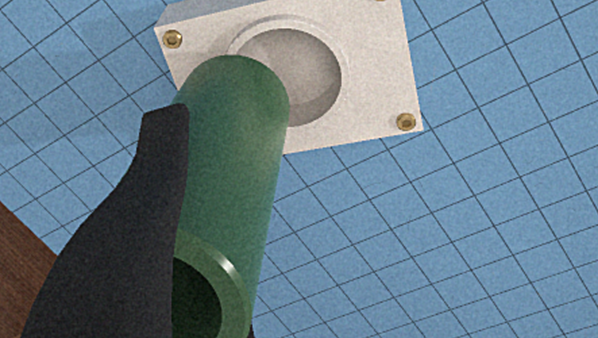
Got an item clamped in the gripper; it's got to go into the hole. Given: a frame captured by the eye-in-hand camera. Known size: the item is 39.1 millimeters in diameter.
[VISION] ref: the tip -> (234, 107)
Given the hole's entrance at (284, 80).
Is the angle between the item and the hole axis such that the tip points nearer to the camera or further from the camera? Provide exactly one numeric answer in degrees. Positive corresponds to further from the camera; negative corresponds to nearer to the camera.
7

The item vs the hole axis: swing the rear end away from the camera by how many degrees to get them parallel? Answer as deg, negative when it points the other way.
7

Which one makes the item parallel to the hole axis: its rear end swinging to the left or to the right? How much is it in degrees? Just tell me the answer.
3 degrees right

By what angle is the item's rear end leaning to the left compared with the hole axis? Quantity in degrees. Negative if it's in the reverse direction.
3

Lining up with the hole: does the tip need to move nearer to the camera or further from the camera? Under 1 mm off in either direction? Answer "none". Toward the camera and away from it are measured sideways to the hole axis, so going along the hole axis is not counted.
Nearer

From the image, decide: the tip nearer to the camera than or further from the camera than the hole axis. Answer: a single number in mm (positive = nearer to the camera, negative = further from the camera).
-10.5

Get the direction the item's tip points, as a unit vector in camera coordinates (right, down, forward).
[0.16, -0.38, 0.91]

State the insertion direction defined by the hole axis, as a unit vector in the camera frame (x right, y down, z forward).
[0.13, -0.49, 0.86]

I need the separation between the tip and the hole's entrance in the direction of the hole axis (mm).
7.0

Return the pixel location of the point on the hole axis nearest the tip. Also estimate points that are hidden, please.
(283, 89)

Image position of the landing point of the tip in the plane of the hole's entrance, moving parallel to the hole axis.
(236, 97)
